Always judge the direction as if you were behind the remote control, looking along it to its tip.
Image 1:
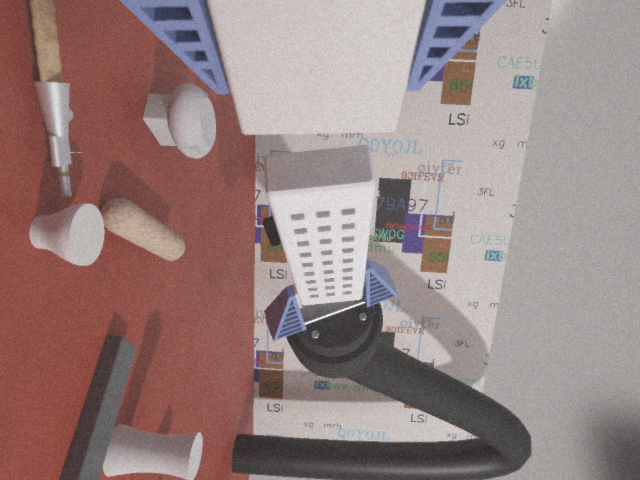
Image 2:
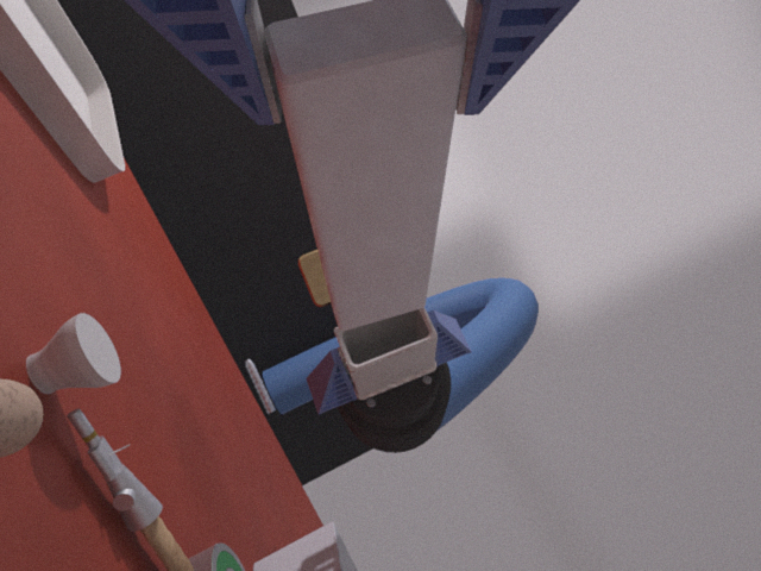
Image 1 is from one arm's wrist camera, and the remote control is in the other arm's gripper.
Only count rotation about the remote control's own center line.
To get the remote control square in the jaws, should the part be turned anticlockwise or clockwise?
Clockwise
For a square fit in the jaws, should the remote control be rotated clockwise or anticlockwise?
Clockwise
